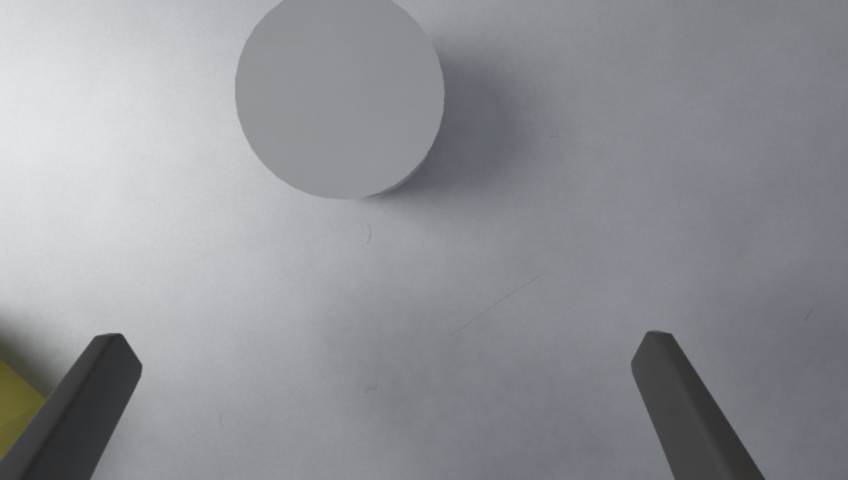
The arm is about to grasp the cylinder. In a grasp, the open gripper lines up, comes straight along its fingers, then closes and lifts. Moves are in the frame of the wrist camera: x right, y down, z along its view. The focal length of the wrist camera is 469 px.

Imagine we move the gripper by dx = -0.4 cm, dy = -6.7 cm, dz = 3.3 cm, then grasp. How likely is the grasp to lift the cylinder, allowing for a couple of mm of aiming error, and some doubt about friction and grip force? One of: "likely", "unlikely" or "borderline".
likely
